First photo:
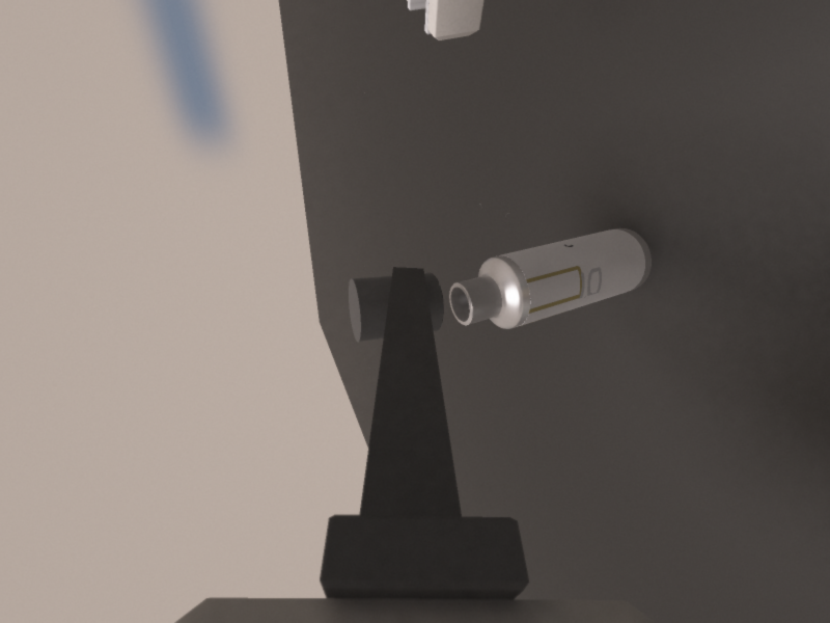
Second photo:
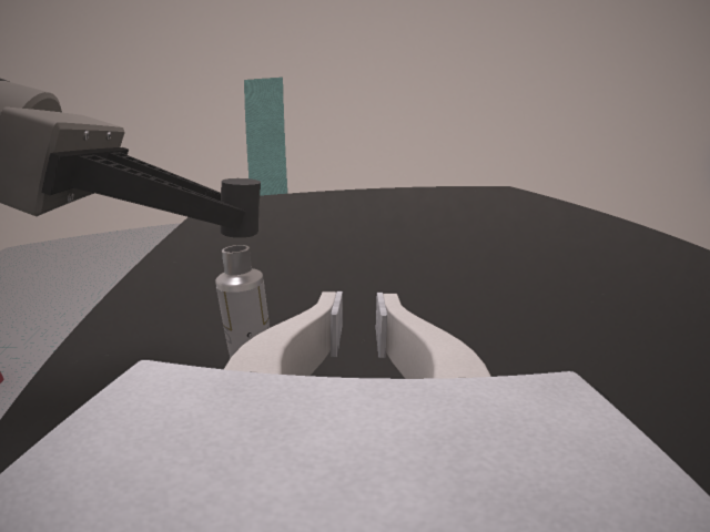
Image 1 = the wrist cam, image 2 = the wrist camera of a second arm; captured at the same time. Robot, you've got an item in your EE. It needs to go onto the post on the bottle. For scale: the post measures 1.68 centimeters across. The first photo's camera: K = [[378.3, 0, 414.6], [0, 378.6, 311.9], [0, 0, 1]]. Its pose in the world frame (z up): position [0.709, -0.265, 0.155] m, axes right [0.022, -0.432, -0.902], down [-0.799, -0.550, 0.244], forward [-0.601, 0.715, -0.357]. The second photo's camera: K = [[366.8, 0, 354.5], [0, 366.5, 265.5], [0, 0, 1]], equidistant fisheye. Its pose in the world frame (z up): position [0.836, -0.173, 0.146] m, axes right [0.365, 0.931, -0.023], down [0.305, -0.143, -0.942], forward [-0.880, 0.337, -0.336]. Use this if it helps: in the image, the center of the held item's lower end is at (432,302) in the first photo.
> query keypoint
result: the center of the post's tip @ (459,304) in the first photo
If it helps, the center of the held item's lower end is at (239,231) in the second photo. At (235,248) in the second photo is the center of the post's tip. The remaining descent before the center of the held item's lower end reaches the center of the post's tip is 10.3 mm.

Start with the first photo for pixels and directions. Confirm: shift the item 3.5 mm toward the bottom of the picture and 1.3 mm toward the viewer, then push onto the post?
No. Tilt the item's rear end 8° toward the bottom of the picture and 2° toward the viewer, pivoting on its leading end. Then make that move, and push it straight on.
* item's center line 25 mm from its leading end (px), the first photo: (366,309)
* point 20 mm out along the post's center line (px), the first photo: (412,317)
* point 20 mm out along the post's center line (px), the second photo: (231,215)
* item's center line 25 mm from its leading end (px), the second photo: (240,189)
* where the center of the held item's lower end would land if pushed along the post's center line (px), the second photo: (241,248)
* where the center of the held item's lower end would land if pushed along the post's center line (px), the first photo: (456,296)
